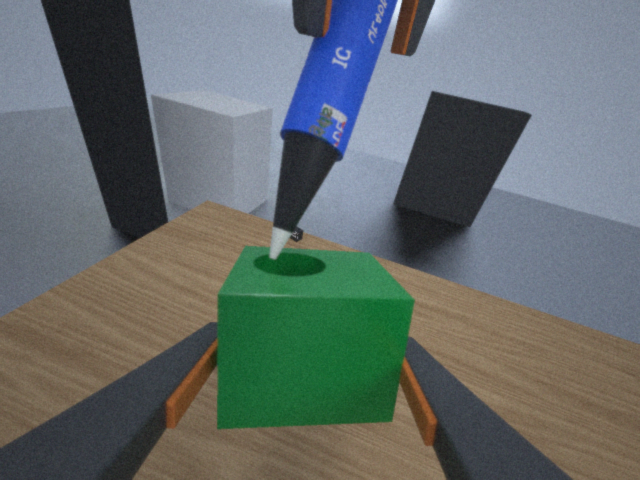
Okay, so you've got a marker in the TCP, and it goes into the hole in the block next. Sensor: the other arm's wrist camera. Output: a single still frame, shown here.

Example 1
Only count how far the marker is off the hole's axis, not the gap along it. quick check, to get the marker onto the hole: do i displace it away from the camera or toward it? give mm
away from the camera, 2 mm

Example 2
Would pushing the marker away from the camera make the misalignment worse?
No

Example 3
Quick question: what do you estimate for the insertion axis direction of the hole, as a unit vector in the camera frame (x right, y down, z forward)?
[-0.10, 0.97, 0.24]

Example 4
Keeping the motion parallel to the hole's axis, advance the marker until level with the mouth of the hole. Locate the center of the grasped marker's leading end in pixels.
(272, 265)

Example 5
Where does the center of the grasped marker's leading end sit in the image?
(272, 258)

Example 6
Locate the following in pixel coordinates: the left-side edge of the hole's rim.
(253, 261)

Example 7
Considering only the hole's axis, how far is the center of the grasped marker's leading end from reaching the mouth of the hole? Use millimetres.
2 mm

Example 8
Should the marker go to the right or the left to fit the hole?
It should go to the right.

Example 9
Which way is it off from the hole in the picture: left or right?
Left

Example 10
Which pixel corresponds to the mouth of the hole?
(290, 263)

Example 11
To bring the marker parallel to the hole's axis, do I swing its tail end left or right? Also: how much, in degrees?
left, 15.8 deg

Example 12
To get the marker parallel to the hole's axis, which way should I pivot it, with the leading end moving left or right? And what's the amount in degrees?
right, 15.8 deg

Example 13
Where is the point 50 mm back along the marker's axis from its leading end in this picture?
(331, 92)

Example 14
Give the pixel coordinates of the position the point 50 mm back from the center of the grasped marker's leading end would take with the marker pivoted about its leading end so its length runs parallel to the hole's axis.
(282, 56)

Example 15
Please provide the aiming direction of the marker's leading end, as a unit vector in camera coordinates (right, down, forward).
[-0.33, 0.94, -0.03]

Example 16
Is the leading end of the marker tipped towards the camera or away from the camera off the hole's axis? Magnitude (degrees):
towards, 13.2 deg

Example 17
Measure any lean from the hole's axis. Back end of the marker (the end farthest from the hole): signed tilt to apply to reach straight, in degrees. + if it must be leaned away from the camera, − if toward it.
-13.2°
